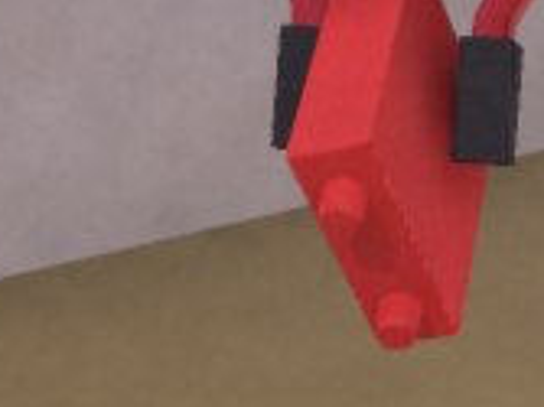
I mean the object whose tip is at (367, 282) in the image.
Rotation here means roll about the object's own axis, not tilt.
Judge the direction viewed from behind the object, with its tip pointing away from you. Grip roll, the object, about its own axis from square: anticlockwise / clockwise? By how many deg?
clockwise, 18.5°
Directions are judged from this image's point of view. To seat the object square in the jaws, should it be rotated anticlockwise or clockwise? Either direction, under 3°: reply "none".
clockwise
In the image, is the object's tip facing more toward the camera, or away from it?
toward
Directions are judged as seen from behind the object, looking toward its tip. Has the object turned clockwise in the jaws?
yes
